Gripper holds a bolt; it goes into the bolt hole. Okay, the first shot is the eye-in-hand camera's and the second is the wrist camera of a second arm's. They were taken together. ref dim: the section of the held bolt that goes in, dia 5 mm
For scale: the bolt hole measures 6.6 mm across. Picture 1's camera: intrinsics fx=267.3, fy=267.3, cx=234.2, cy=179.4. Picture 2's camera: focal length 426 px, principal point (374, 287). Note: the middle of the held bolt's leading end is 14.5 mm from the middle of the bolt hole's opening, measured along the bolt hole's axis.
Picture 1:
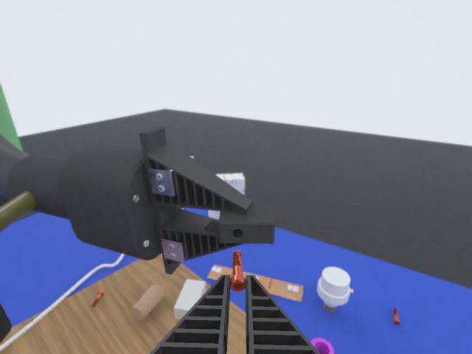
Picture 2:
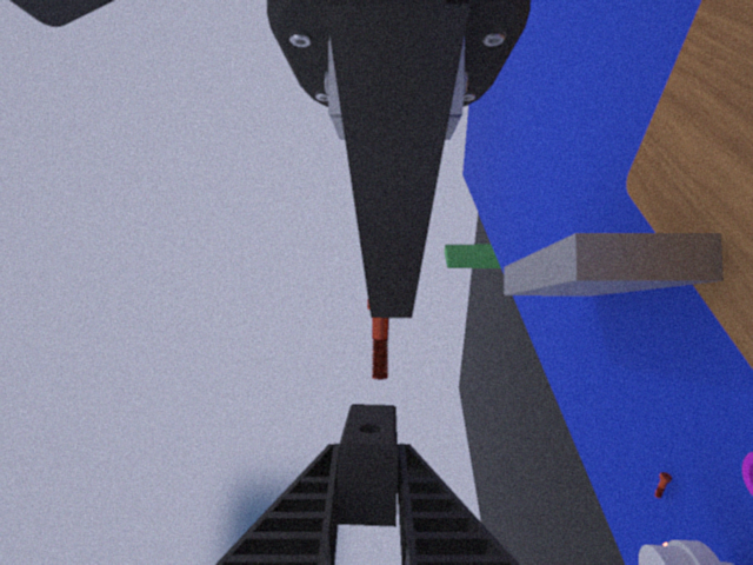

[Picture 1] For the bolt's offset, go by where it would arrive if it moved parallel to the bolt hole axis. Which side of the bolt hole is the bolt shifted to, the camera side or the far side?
The far side, 2.4 mm.
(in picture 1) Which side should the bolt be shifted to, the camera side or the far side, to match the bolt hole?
The camera side, 2.4 mm.
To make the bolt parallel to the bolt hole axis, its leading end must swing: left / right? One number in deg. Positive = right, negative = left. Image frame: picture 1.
+2.0
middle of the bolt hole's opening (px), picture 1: (237, 234)
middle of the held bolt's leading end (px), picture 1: (237, 253)
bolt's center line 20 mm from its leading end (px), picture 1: (237, 282)
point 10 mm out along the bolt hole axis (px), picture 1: (237, 245)
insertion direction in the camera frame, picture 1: [0.03, -0.42, 0.91]
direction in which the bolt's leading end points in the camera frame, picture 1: [-0.01, -0.41, 0.91]
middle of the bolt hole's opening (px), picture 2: (370, 428)
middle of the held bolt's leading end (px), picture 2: (379, 378)
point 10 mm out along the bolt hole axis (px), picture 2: (371, 393)
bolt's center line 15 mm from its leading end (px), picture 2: (380, 324)
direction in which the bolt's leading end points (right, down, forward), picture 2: [-0.01, 1.00, 0.02]
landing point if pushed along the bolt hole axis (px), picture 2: (379, 428)
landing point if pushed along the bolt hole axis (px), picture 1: (237, 237)
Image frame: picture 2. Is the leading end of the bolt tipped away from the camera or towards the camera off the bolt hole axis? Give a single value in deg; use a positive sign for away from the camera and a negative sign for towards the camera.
-2.0
